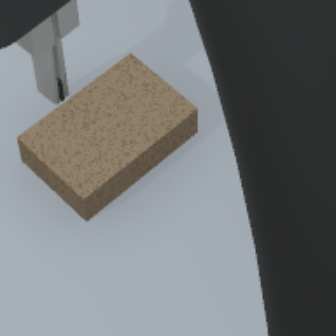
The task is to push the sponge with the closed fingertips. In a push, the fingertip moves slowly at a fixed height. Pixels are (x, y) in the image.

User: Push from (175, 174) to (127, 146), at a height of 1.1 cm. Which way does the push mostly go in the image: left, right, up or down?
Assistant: left

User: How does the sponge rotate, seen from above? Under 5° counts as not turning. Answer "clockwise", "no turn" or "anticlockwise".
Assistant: no turn
